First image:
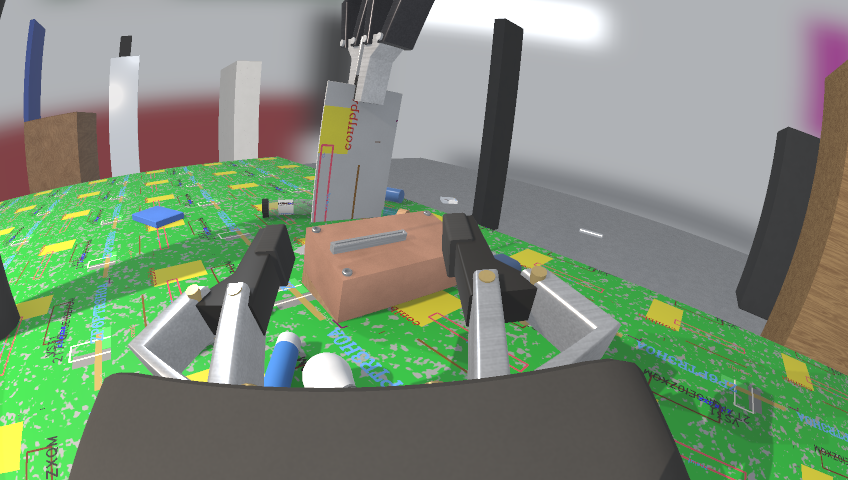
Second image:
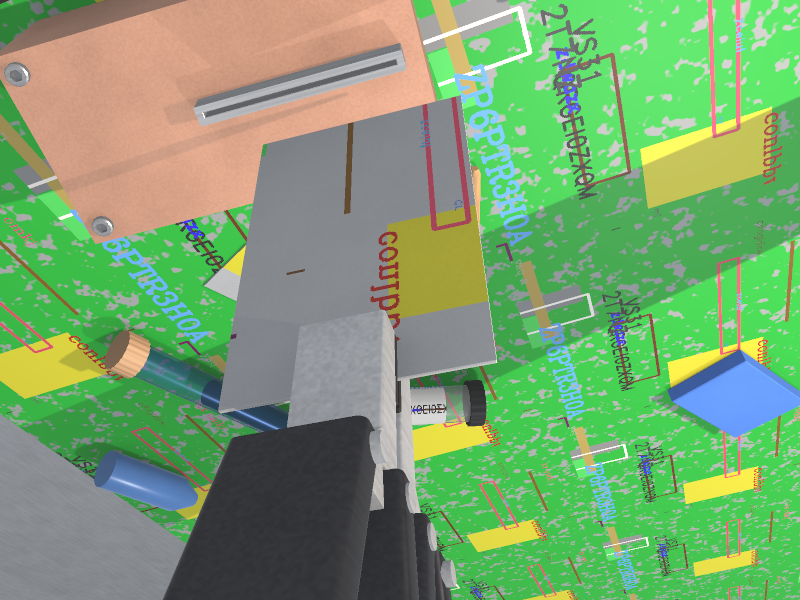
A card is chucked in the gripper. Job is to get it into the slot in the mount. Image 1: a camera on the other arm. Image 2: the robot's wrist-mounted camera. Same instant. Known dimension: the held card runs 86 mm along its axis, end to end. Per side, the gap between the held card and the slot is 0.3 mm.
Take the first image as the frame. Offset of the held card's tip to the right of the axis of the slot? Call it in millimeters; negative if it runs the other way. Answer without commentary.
-17.1
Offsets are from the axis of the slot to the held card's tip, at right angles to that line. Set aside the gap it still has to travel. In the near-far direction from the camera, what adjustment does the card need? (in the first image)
Move it farther from the camera.
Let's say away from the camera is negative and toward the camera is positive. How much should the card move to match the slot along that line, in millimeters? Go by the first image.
-0.7 mm
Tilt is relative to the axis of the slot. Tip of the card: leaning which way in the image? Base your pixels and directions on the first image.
Right
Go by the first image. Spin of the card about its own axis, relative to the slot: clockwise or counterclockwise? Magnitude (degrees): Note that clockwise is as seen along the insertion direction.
1° counterclockwise
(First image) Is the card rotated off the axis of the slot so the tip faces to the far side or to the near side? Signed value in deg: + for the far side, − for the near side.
-12
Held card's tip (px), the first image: (348, 219)
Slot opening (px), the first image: (371, 237)
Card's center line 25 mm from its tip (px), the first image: (353, 182)
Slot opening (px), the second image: (298, 89)
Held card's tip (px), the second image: (359, 121)
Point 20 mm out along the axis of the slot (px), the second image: (293, 117)
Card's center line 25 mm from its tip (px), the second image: (358, 181)
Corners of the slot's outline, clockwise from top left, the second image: (206, 112), (392, 60), (393, 65), (208, 116)
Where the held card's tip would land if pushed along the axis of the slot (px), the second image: (360, 105)
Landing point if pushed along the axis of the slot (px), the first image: (346, 233)
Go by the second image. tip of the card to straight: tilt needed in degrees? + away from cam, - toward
+12°
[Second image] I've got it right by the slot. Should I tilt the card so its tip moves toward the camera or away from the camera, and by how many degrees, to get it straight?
Tip away from the camera, 12°
